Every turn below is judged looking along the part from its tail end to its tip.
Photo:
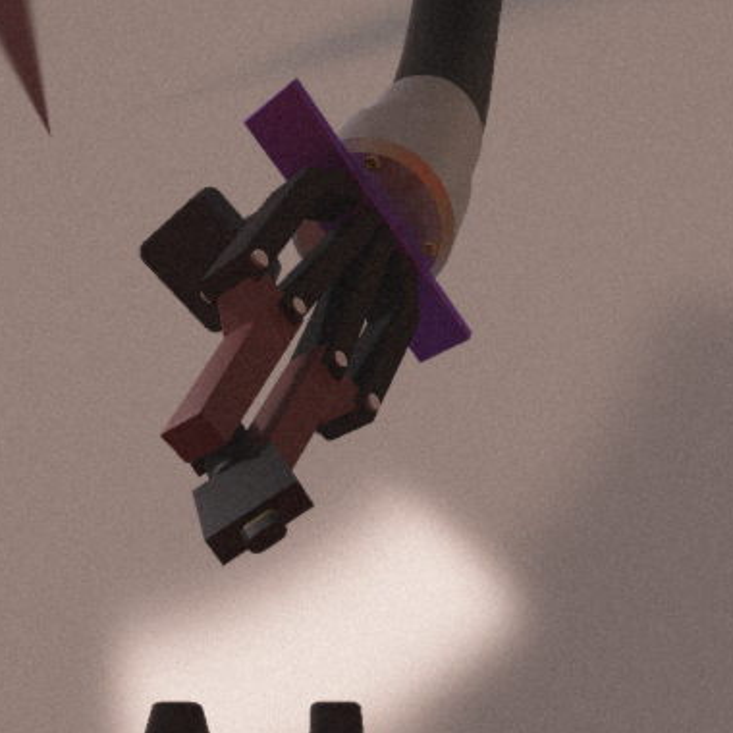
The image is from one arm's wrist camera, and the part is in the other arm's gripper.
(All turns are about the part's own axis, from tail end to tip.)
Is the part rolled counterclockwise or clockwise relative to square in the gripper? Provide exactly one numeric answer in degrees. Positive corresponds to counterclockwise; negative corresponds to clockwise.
8

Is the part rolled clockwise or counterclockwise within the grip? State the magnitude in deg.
counterclockwise, 8 degrees
